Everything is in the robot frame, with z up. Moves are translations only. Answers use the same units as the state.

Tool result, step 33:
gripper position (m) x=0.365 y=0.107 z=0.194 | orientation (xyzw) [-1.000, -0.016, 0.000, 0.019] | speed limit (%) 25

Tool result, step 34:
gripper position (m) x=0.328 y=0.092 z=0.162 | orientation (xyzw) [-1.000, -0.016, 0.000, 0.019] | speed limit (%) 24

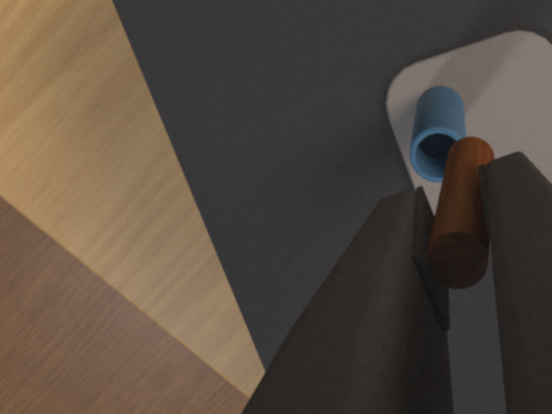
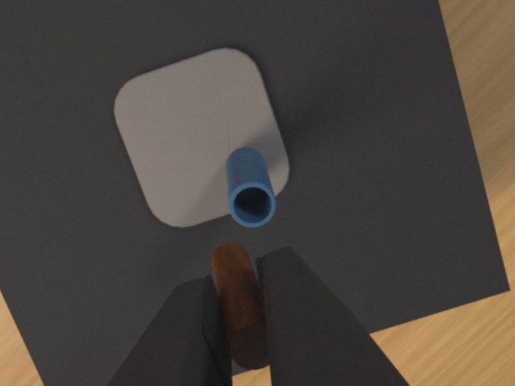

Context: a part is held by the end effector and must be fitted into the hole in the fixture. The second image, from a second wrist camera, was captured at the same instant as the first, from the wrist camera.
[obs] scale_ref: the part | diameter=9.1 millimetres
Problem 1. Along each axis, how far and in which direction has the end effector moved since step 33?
x=-0.037 y=-0.015 z=-0.032
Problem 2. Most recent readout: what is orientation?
[-1.000, -0.016, 0.000, 0.019]
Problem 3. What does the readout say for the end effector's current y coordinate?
0.092
